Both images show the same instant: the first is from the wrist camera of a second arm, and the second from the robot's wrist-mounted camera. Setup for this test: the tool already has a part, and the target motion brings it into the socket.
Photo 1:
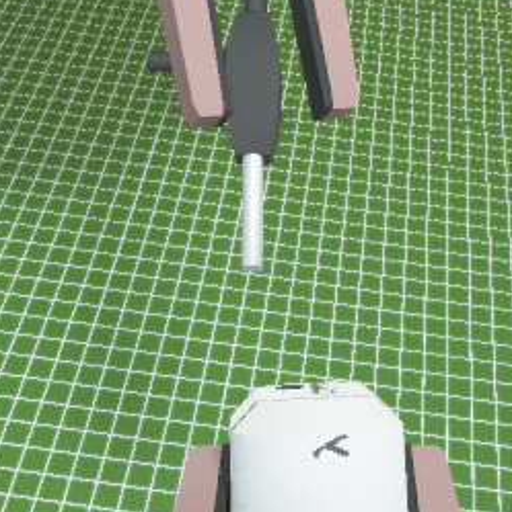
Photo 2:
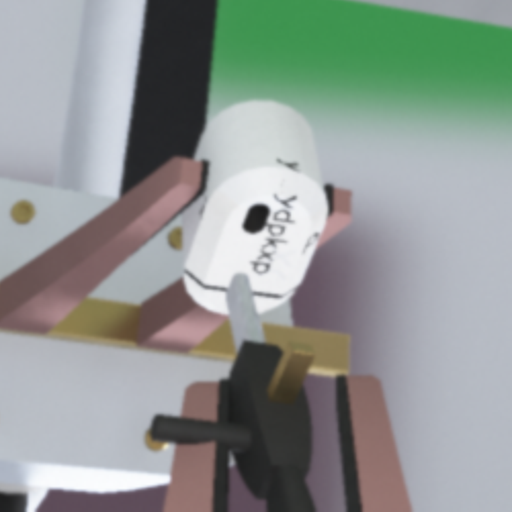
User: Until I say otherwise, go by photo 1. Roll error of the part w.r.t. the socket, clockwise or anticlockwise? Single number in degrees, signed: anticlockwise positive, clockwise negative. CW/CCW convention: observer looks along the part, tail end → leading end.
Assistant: -5

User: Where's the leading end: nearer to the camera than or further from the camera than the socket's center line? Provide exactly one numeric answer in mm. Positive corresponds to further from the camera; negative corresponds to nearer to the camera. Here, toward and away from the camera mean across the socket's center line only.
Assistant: 0.0

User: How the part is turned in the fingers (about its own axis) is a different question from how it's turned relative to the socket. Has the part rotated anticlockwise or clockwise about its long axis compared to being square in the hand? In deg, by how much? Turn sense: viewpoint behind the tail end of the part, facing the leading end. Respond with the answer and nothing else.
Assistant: 22° clockwise

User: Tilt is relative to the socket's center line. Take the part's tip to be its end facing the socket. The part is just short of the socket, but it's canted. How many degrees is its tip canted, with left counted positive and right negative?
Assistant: +2°

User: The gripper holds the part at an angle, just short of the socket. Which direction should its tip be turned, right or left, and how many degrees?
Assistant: Right, 2 degrees

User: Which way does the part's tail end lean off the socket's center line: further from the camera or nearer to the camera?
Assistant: further

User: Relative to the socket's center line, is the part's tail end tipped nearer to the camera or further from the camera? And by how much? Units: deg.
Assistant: 8° further
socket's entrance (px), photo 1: (289, 387)
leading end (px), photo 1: (251, 268)
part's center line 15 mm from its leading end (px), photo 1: (253, 127)
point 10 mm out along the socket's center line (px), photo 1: (285, 284)
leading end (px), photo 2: (236, 286)
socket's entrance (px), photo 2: (256, 218)
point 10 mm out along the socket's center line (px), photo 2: (264, 279)
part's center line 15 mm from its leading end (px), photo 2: (259, 383)
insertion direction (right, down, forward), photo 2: [-0.12, -0.51, 0.85]
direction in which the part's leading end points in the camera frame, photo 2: [-0.20, -0.40, 0.90]
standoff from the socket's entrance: 11.8 mm
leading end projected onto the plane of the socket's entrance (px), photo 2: (229, 214)
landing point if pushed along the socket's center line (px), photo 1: (255, 388)

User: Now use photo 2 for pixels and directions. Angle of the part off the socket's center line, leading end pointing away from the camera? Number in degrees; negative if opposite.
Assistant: 7

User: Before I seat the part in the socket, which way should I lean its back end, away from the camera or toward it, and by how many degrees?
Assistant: Away from the camera, by 7 degrees.

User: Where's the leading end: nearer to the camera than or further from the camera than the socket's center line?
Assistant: nearer

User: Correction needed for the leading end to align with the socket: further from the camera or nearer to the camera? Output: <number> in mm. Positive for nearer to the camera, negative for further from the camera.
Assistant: -1.3
